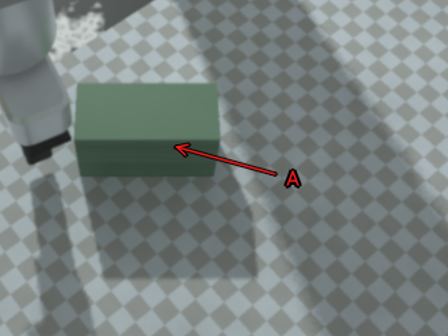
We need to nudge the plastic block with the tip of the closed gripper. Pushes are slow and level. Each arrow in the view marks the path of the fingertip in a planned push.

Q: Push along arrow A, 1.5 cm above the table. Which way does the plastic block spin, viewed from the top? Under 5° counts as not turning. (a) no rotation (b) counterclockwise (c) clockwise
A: a

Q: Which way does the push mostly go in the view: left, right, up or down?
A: left
